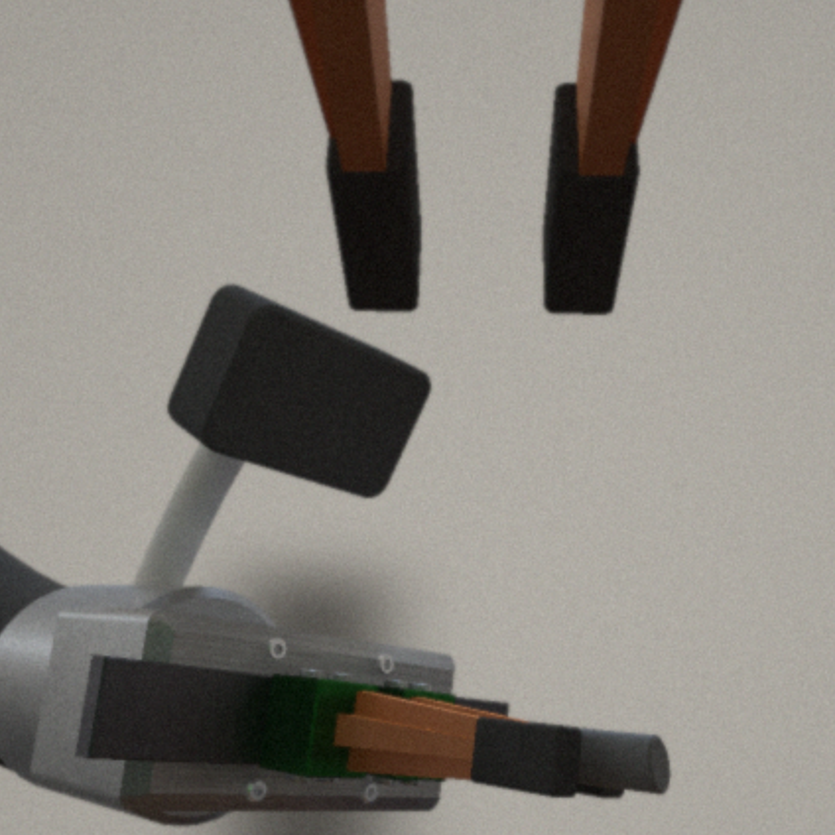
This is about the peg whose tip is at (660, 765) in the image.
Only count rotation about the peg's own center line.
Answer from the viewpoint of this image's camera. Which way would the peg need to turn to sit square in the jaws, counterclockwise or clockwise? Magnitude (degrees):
clockwise, 25°
